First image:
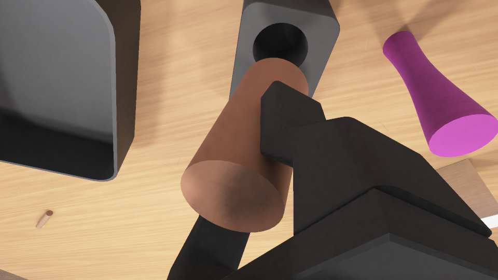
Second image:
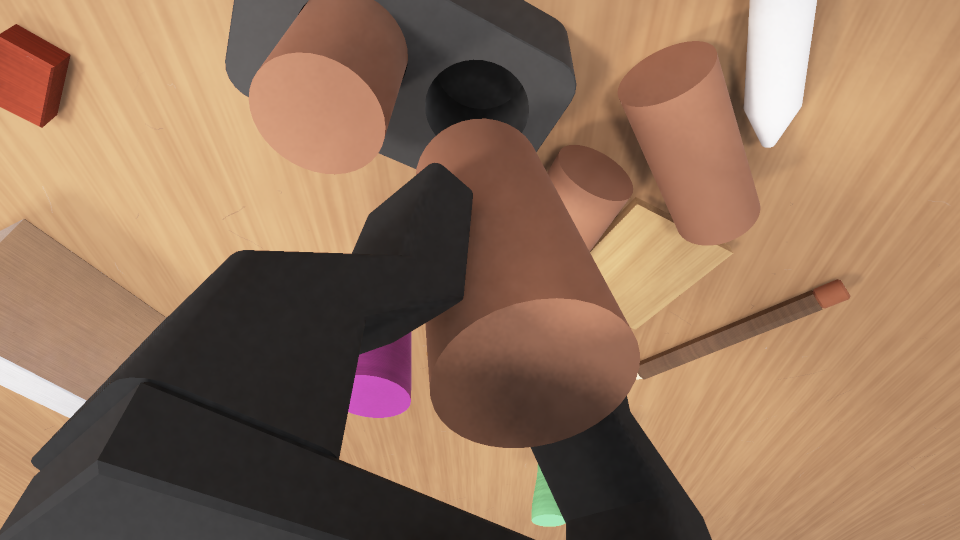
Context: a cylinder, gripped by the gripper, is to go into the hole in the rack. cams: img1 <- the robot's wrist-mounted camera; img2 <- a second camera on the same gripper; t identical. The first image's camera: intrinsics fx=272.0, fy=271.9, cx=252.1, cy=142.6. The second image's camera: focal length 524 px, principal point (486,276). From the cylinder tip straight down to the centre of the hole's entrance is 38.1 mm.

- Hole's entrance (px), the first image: (280,50)
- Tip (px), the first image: (274,89)
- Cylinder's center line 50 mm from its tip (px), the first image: (244,166)
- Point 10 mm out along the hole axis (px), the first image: (280,59)
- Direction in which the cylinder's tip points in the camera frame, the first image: [0.25, -0.62, 0.74]
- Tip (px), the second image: (478,180)
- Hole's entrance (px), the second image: (476,111)
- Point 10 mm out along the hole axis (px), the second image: (475,129)
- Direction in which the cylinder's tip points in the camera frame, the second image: [-0.14, -0.59, 0.80]
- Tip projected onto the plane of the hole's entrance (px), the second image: (484,100)
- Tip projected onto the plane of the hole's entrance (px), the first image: (273,48)
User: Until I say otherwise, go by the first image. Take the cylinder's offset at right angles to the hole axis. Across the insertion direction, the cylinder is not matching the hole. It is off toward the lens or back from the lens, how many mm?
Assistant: Toward the lens, 1.6 mm.
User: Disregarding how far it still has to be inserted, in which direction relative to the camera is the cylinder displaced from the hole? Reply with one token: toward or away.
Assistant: toward
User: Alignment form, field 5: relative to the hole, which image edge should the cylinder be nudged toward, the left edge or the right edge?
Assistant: Right edge
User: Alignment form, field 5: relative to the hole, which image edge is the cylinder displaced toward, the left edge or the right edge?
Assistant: Left edge
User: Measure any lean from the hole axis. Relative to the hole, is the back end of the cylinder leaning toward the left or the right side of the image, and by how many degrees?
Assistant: Toward the left side, 12 degrees
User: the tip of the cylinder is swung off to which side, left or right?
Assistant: right
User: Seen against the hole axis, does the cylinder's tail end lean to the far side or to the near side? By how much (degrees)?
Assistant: Near side, 8°
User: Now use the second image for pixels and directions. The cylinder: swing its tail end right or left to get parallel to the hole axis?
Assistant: Left
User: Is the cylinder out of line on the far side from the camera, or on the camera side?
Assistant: On the camera side, 3.5 mm.
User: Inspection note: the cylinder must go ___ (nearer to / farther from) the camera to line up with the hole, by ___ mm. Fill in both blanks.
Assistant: Farther from, 3.5 mm
